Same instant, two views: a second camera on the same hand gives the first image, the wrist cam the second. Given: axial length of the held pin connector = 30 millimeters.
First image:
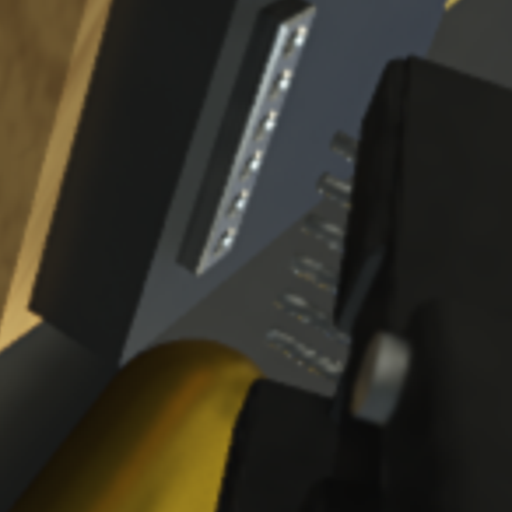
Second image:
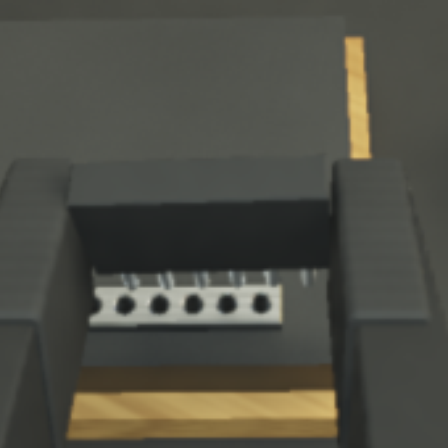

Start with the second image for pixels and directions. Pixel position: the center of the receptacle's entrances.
(176,303)

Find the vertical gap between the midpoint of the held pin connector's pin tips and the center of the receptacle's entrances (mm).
7.9 mm

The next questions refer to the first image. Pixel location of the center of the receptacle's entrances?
(256,146)

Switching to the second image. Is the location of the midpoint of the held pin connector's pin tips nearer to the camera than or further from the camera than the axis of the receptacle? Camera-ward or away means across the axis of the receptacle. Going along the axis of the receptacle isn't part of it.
nearer

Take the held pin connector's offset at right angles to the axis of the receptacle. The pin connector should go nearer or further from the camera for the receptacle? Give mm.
Further, 1.6 mm.

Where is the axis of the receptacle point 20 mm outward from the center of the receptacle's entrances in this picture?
(162,244)

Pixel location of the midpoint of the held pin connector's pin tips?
(220,282)

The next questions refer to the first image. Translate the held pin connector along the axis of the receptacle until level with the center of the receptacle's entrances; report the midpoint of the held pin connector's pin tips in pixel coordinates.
(236,201)

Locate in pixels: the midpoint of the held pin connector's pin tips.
(300,240)

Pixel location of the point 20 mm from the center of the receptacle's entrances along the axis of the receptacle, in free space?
(424,247)

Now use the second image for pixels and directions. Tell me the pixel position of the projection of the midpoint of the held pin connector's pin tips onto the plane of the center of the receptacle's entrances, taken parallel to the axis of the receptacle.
(223,304)

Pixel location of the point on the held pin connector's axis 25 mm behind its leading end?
(201,198)

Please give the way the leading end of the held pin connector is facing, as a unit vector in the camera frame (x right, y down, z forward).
[0.06, 0.57, 0.82]

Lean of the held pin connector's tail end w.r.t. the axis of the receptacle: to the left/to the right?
left

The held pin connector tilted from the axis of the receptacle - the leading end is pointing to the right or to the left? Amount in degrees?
right, 2°
